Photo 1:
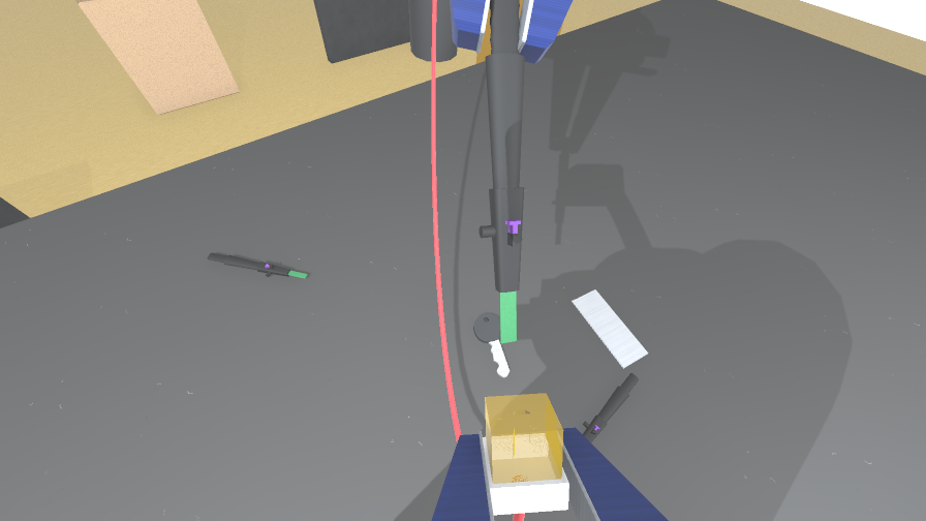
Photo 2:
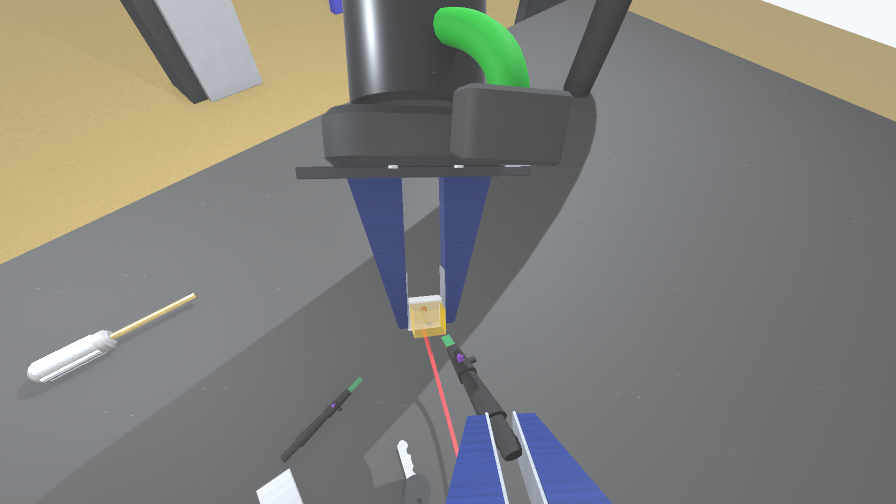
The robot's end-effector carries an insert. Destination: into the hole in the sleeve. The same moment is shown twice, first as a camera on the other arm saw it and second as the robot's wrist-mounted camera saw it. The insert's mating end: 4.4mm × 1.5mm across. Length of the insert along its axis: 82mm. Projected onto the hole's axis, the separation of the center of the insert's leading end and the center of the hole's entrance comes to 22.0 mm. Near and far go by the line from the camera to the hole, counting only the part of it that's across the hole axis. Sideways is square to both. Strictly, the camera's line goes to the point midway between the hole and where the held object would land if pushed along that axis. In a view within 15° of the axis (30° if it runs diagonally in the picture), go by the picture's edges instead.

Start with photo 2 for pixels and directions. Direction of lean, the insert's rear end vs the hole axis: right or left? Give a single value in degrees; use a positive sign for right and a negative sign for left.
0.0

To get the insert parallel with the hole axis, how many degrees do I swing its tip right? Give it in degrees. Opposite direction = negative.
0.0

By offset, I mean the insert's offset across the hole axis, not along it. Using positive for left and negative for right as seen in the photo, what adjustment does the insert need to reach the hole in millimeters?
+3.6 mm

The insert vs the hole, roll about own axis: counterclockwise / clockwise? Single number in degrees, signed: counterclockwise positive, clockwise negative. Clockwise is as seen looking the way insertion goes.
12.8

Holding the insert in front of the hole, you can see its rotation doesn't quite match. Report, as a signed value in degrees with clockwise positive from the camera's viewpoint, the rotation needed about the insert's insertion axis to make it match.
+12.8 degrees

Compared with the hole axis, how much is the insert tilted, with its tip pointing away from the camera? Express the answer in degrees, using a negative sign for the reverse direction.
0.0

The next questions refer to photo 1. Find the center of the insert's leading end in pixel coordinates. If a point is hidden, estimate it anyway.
[507, 341]

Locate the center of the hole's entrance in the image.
[521, 412]

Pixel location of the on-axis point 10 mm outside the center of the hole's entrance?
[521, 380]

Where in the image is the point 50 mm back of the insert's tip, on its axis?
[505, 139]

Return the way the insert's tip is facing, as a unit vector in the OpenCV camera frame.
[0.04, 0.97, 0.23]

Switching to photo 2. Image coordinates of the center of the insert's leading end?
[445, 336]

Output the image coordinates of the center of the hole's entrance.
[430, 323]

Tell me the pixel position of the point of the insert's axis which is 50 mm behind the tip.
[476, 390]

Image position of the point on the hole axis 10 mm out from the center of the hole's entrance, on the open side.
[433, 330]

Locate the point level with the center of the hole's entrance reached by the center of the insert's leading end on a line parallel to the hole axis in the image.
[436, 321]

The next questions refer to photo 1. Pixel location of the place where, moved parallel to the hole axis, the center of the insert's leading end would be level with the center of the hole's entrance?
[508, 414]
